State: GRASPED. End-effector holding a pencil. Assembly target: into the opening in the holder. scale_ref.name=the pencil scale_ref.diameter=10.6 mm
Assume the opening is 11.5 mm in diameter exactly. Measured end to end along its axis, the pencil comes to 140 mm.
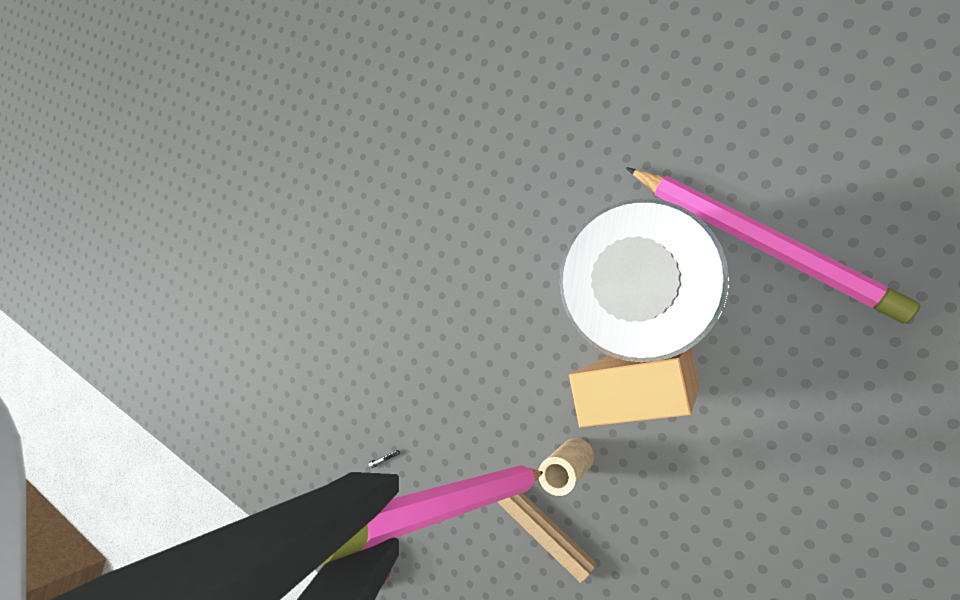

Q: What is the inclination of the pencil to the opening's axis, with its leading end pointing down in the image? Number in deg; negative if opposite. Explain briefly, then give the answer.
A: Leading end at [541, 472]
50 mm back along its center line: [490, 488]
If it were straight, that would be at [501, 510]
The difference has a component of 19.0 px up in the image
At about 2.69 px/mm, that's 19.0 / 2.69 = 7.1 mm
Its tail end leans asin(7.1 / 50) = 8° that way, so its leading end points down in the image
So: +8
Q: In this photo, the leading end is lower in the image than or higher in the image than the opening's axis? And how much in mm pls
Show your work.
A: Leading end at [541, 472], opening at [556, 476]
Gap along the axis ≈ 14.6 mm
Pushed straight in, it lands at [551, 463]
Its miss has a component of 11.7 px up in the image
Scale that way ≈ 2.13 px/mm
Offset = 11.7 / 2.13 = 5.5 mm
So: higher, 5.5 mm
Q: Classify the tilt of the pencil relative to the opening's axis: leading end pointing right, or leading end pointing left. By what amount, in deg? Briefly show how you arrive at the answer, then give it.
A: Leading end at [541, 472]
50 mm back along its center line: [490, 488]
If it were straight, that would be at [501, 510]
The difference has a component of 12.8 px left
At about 2.53 px/mm, that's 12.8 / 2.53 = 5.1 mm
Its tail end leans asin(5.1 / 50) = 6° that way, so its leading end points right
So: right, 6°
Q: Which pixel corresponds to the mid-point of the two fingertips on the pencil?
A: [373, 514]
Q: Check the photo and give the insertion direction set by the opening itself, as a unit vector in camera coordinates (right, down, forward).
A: [0.40, 0.00, 0.92]
